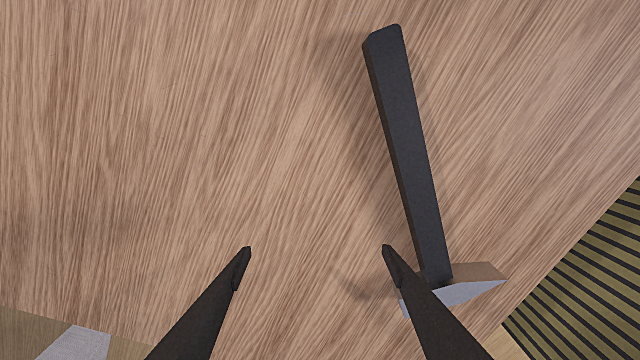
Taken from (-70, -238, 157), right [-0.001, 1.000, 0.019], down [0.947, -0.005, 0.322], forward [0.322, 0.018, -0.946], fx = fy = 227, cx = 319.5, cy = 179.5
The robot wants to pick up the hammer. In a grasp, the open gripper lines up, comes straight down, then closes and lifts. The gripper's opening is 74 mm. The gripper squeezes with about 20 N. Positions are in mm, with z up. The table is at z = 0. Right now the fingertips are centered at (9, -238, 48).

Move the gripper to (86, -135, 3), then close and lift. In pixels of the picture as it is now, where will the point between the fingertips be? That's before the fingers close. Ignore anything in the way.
(434, 292)

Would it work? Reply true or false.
false
